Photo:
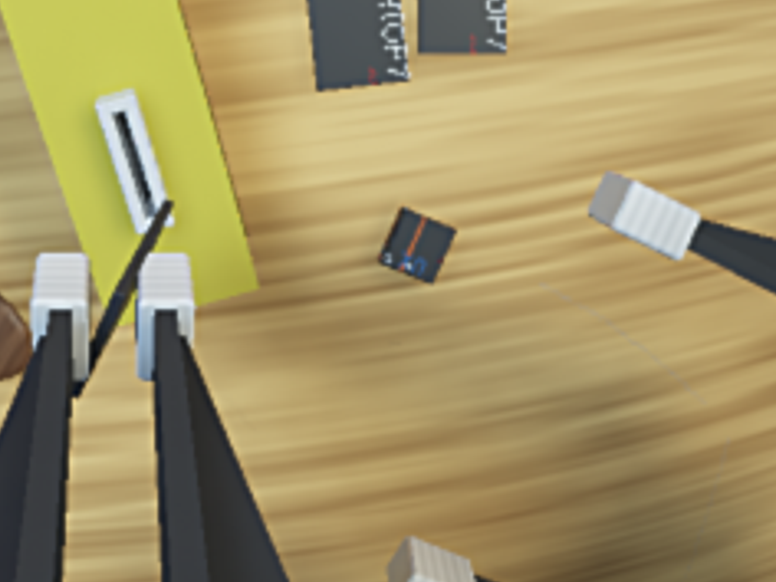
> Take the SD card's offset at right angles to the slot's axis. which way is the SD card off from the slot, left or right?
right
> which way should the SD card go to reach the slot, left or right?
left
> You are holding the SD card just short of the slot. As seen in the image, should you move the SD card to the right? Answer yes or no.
No
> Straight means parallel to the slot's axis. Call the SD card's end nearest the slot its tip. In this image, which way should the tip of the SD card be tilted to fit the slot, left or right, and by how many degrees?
Left, 16 degrees
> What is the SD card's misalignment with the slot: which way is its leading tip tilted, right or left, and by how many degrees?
Right, 16 degrees
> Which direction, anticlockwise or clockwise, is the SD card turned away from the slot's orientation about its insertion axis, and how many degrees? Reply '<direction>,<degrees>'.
clockwise,38
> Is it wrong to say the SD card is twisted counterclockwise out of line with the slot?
Yes
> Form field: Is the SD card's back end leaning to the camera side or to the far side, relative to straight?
The back end leans 5° to the far side.
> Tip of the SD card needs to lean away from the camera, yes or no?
Yes
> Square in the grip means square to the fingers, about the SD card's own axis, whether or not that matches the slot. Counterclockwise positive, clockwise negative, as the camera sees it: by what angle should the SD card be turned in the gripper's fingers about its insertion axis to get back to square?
20°
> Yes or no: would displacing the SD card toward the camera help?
Yes
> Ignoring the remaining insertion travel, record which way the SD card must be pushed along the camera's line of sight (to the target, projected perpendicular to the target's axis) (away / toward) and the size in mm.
Toward, 7.0 mm
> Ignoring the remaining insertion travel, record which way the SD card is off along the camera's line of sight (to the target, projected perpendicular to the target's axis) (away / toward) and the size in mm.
Away, 7.0 mm
